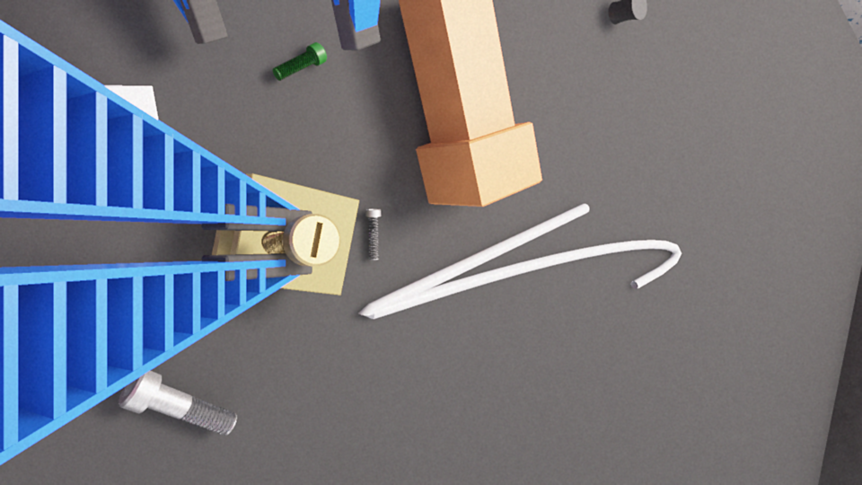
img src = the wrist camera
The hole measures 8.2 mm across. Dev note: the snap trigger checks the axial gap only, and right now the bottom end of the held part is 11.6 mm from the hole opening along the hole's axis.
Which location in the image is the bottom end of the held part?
(273, 244)
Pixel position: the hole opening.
(271, 241)
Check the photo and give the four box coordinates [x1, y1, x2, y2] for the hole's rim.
[261, 230, 282, 251]
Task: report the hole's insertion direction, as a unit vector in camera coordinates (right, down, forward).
[-0.59, -0.09, 0.80]
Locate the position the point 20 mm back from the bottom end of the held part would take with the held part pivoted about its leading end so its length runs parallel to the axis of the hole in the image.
(293, 250)
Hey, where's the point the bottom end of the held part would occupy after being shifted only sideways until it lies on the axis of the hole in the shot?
(282, 244)
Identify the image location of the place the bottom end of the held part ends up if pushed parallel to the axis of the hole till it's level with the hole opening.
(262, 241)
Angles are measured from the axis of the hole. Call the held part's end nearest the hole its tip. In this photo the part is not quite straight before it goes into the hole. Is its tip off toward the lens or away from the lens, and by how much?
Away from the lens, 5°
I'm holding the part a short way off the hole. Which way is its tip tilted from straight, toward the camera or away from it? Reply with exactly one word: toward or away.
away
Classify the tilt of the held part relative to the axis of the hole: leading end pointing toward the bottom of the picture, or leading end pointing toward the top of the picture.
down
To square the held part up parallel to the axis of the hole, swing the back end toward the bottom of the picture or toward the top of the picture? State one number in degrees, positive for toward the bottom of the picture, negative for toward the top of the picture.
6
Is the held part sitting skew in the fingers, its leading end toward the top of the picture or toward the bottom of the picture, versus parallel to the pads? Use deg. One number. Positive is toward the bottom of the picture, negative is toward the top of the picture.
2
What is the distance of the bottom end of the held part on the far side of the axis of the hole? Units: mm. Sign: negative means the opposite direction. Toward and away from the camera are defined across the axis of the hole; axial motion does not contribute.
-3
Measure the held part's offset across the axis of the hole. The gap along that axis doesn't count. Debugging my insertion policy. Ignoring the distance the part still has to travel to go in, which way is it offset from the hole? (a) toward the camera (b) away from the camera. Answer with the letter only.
a
